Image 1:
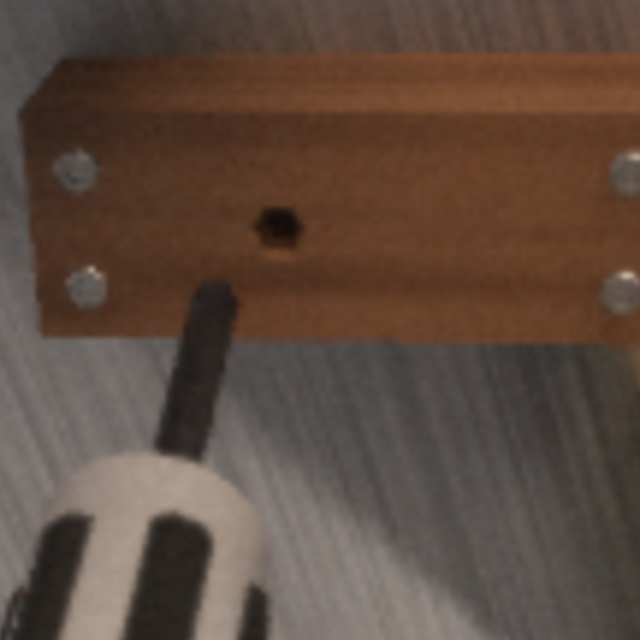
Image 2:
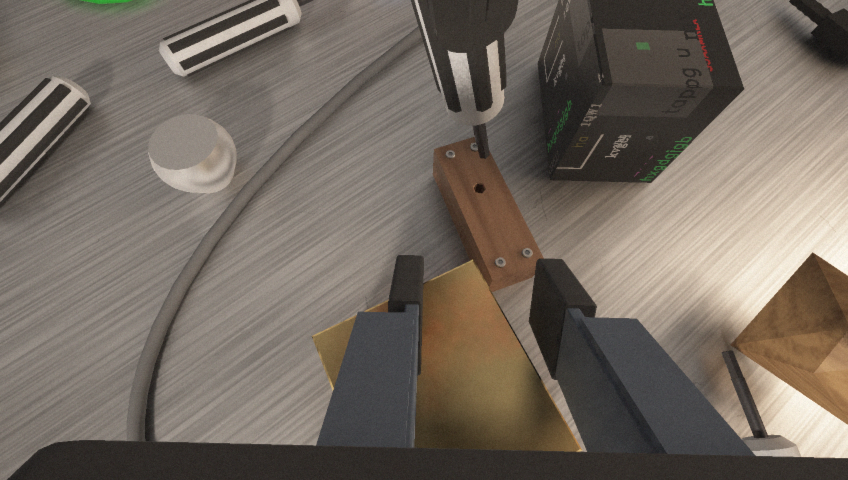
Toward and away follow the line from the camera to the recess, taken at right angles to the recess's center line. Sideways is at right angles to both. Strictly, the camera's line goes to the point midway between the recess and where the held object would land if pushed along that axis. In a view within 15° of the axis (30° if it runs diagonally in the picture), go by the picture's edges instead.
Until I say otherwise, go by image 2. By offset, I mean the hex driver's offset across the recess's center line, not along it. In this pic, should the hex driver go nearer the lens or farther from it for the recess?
Nearer

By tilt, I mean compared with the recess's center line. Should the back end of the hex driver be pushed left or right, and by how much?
Right, 12°

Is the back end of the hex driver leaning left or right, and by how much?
Left, 12°

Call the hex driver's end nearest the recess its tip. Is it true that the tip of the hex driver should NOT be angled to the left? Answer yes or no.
no

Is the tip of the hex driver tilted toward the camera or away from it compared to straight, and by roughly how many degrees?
Away from the camera, 8°

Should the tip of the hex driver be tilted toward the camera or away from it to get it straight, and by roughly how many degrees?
Toward the camera, 8°

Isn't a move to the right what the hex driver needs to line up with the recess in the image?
Yes

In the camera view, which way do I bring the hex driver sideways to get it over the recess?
To the right
